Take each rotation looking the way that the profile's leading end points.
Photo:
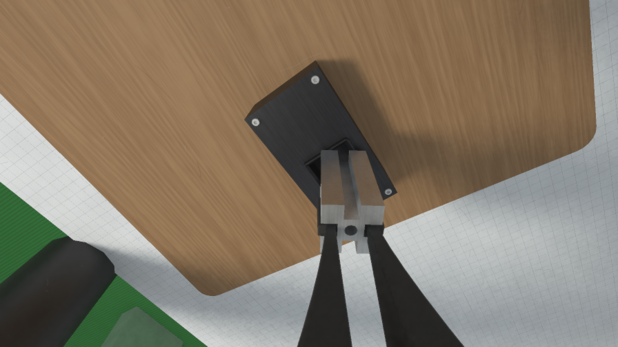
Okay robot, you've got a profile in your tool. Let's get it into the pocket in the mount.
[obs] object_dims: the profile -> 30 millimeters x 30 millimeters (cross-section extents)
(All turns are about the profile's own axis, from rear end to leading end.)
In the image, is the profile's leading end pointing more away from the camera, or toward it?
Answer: away
